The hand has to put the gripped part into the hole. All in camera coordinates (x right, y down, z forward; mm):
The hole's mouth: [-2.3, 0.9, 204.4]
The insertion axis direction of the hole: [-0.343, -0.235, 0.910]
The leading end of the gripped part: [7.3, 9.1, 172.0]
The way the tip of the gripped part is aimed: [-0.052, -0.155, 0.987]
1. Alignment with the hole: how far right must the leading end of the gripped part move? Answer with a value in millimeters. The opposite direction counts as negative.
+2
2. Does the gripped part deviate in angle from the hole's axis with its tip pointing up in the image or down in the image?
down
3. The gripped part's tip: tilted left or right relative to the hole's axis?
right
